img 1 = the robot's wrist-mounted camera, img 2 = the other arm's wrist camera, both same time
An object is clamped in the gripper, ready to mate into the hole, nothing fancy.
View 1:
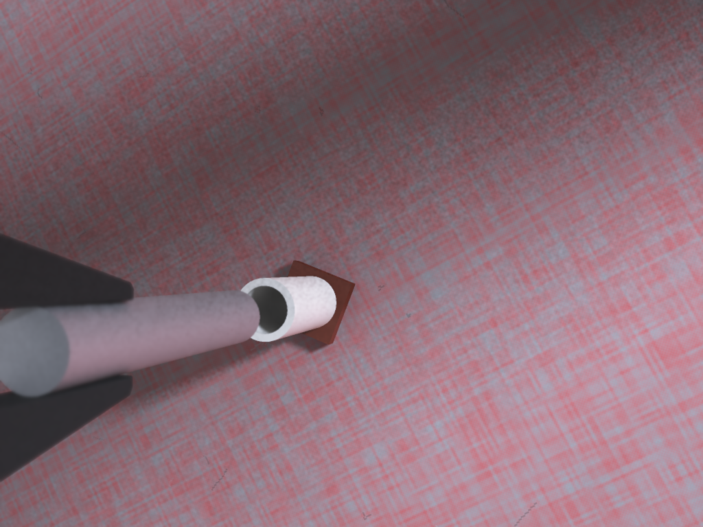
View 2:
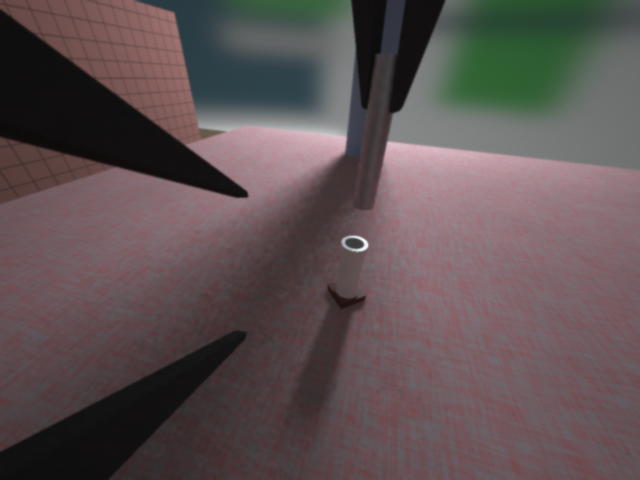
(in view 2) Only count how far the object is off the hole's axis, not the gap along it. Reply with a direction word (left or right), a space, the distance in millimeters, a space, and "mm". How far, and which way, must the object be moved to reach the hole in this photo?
left 1.2 mm

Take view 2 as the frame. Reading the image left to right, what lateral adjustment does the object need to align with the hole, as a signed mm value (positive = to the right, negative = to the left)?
-1.2 mm

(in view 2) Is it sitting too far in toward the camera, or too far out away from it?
Too far out away from it

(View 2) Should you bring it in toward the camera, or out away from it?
In toward the camera

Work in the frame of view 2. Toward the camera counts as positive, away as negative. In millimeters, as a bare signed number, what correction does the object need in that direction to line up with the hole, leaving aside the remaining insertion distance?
2.0
